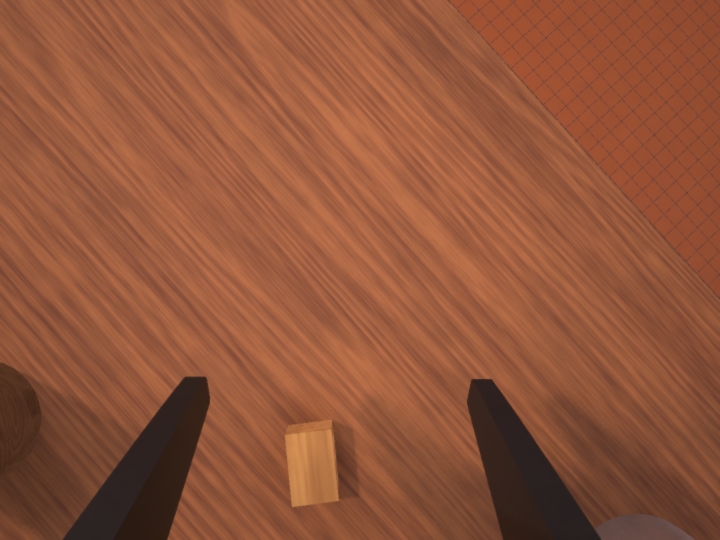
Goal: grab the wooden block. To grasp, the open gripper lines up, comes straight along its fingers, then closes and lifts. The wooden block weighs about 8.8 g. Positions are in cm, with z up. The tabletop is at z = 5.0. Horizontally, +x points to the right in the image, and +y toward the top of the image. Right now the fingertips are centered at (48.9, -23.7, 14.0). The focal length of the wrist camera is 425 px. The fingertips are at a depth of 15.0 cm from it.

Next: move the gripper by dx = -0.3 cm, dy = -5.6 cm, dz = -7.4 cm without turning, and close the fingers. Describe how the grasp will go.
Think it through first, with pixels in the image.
Open fingertips: (246, 465) and (423, 465)
Their height above the table: 1.5 cm
Way in: clear.
The fingers overlap it by 0.5 cm from their tips.
Width at the pads: 2.4 cm
Once gripped, the pads press on it head-on.
Weight: about 8.8 g
Center of mass: (312, 461)
The pads can hold that.
Answer: It's held firmly, and lifts cleanly.
